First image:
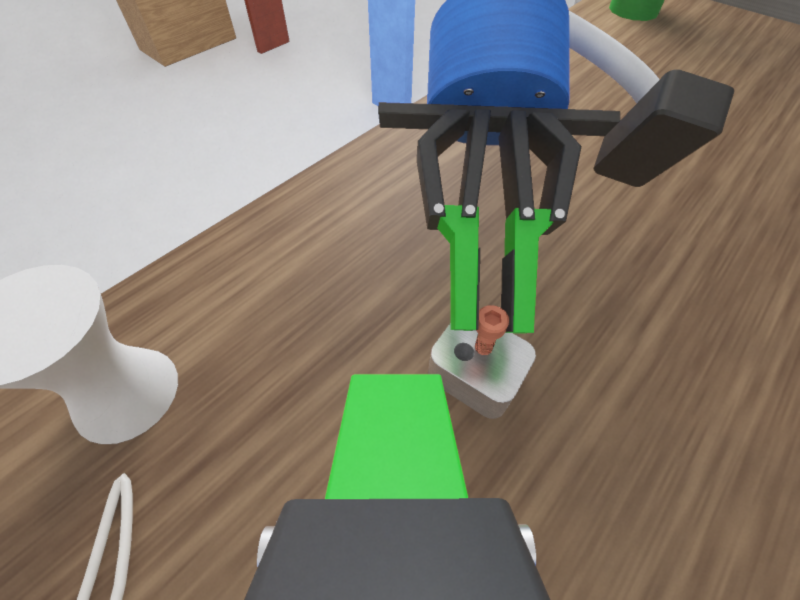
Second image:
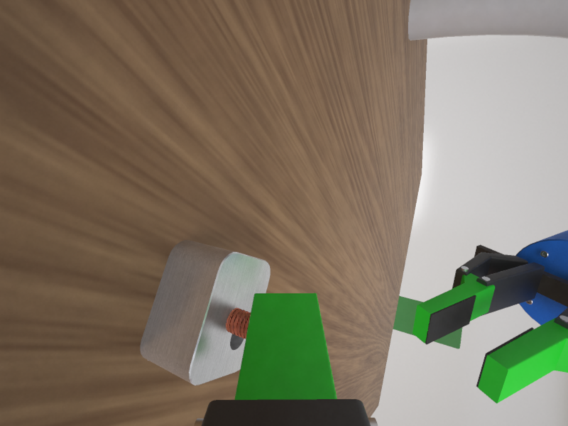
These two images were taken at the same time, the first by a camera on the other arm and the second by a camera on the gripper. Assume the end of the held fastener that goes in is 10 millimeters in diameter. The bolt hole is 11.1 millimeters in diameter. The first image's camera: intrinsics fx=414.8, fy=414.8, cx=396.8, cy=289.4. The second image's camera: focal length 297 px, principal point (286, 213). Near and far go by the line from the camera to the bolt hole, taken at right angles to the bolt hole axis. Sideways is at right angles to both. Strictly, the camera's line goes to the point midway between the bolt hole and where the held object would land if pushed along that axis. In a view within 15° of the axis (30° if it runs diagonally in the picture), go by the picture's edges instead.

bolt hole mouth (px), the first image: (464, 351)
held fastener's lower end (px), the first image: (483, 347)
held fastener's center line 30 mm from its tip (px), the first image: (492, 319)
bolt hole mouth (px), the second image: (238, 336)
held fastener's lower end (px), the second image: (232, 319)
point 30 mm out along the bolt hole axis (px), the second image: (303, 362)
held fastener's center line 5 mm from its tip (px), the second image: (243, 323)
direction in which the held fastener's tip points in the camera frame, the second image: [-0.89, -0.17, 0.42]
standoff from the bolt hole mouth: 0 mm
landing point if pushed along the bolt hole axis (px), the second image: (232, 319)
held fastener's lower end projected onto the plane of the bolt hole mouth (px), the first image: (483, 347)

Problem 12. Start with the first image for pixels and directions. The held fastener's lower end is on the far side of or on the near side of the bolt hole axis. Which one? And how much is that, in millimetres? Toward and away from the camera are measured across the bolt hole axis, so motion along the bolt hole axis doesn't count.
far side, 6 mm

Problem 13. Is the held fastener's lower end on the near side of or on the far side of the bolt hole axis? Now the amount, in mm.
far side, 6 mm

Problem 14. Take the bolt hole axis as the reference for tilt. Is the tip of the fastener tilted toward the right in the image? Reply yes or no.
yes

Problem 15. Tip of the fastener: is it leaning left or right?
Right.

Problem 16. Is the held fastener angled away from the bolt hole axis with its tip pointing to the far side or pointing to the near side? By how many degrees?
far side, 2 degrees

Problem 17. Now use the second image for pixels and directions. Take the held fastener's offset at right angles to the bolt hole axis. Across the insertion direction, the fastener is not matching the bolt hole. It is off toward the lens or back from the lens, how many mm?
Toward the lens, 10 mm.

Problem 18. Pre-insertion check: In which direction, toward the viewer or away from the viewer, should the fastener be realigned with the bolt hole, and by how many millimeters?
Away from the viewer, 10 mm

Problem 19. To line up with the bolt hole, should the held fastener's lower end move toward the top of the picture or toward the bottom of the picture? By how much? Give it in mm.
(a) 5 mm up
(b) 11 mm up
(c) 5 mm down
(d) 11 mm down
c
